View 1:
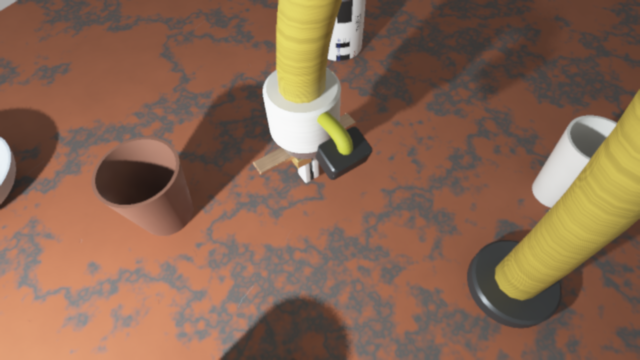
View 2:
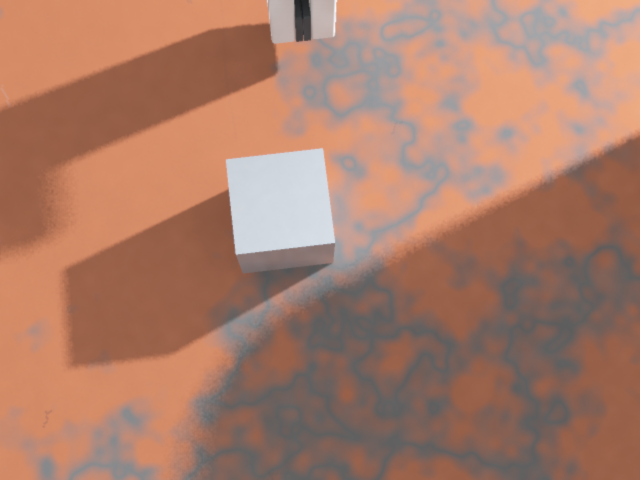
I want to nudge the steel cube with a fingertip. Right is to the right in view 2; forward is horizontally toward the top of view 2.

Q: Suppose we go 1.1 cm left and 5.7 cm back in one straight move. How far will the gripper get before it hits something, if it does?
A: About 4.3 cm
